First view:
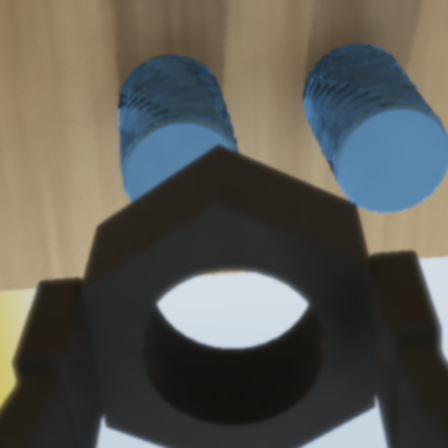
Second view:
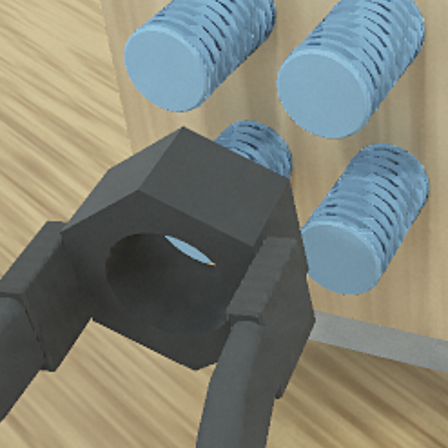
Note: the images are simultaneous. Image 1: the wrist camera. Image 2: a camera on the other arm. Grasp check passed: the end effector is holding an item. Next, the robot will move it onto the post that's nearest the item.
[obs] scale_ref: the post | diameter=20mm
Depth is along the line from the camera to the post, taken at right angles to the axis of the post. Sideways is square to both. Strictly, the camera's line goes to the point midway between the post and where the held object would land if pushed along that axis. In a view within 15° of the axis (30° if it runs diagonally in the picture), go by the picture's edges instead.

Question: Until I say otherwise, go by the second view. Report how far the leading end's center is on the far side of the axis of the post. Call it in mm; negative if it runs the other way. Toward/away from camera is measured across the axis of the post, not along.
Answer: +5

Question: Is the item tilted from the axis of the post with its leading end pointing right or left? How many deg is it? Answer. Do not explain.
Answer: Left, 6.4 degrees

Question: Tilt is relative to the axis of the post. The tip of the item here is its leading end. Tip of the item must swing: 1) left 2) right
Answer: 2
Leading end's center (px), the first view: (232, 279)
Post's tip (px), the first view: (183, 176)
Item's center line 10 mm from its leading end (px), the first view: (232, 319)
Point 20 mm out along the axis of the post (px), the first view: (193, 235)
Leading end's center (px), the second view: (209, 218)
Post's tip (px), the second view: (321, 96)
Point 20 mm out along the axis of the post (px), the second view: (274, 152)
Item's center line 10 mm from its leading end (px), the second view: (185, 257)
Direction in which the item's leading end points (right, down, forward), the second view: [0.27, -0.58, 0.77]
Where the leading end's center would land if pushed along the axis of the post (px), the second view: (304, 106)
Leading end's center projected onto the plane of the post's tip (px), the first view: (205, 158)

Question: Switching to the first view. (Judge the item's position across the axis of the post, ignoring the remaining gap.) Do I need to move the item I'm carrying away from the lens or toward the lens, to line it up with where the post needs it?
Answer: I need to move it away from the lens.

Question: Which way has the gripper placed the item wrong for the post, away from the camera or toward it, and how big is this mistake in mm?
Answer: Toward the camera, 2 mm.
